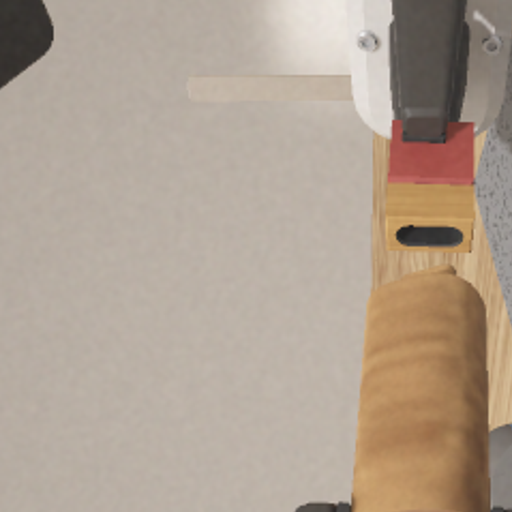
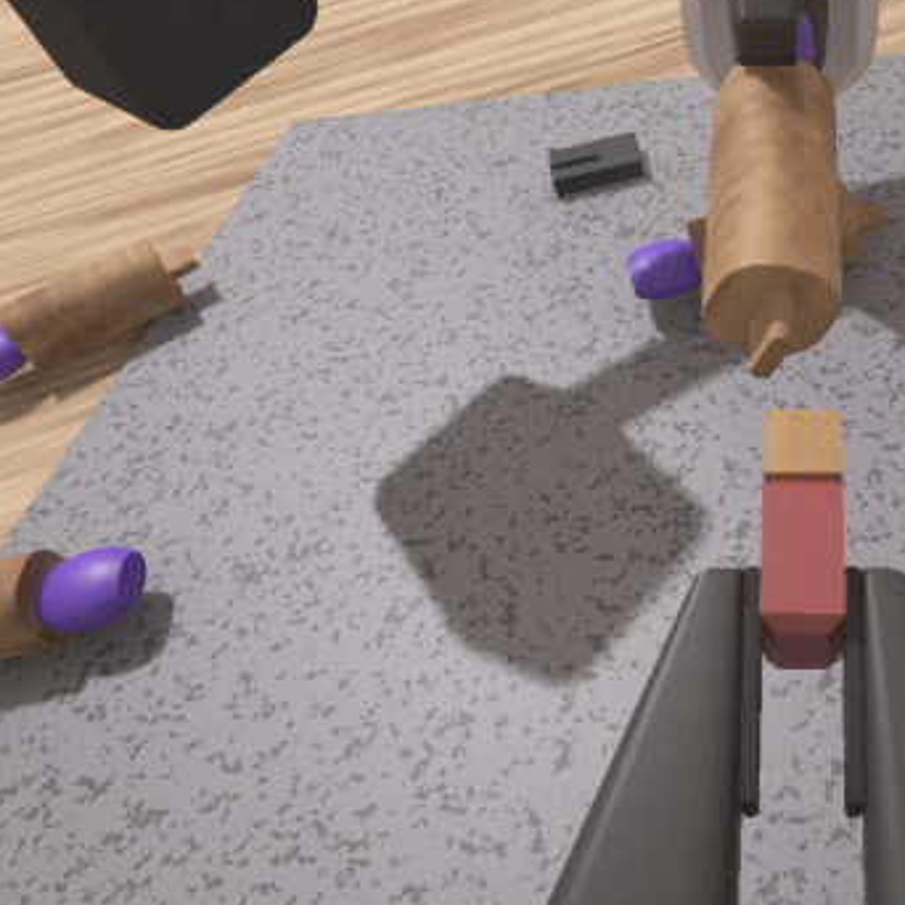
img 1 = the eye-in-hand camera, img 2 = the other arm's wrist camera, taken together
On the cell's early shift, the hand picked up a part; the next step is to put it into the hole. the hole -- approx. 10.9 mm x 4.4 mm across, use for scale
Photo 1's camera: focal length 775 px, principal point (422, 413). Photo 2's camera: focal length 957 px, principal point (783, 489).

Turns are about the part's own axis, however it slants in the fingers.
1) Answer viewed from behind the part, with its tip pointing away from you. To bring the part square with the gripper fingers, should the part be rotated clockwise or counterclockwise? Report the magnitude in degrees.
Clockwise, 25°

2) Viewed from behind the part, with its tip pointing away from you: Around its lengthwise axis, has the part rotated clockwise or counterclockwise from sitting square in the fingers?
Counterclockwise

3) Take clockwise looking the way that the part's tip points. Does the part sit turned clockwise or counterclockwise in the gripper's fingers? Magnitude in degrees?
Counterclockwise, 25°

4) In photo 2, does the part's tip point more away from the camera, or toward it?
Toward

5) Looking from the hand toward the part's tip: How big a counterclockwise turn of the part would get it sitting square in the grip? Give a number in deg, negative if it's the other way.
-25
